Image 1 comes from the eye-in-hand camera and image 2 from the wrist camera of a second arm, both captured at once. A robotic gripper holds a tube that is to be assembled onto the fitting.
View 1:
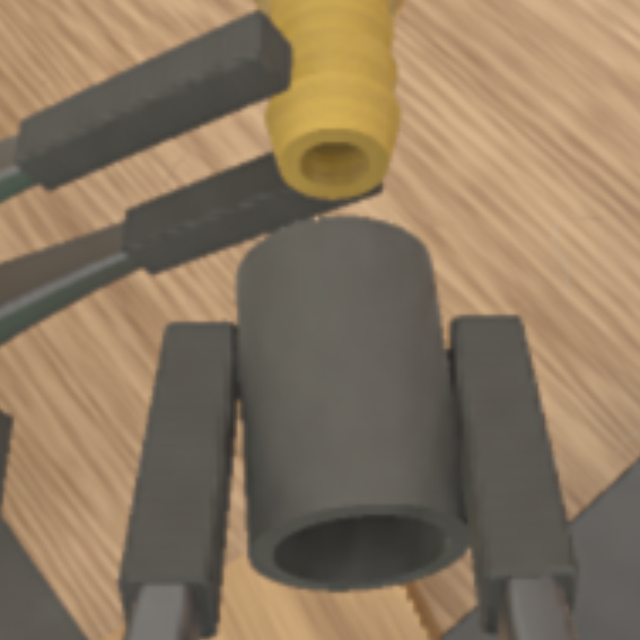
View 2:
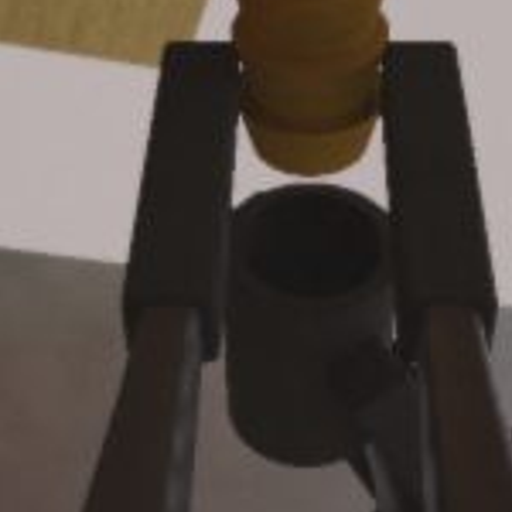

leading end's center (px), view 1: (334, 275)
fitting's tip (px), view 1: (334, 164)
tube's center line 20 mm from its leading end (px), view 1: (350, 439)
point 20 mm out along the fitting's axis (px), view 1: (337, 309)
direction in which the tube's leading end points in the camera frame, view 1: [-0.05, -0.84, 0.54]
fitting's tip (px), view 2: (310, 139)
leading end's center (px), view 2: (312, 243)
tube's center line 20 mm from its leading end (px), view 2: (307, 348)
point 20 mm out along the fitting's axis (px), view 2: (309, 268)
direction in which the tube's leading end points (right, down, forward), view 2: [0.00, -0.77, -0.64]
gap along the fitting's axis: 15.7 mm
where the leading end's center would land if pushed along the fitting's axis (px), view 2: (312, 139)
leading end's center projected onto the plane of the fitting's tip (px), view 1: (332, 163)

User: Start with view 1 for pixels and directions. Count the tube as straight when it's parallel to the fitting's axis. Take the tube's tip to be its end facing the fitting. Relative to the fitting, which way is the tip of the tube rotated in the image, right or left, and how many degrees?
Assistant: Left, 4 degrees

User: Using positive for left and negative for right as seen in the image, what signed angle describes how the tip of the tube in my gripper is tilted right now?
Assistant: 4°

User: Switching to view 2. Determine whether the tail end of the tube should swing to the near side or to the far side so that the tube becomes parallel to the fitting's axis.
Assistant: near side

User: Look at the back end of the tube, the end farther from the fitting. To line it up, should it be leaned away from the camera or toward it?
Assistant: Toward it
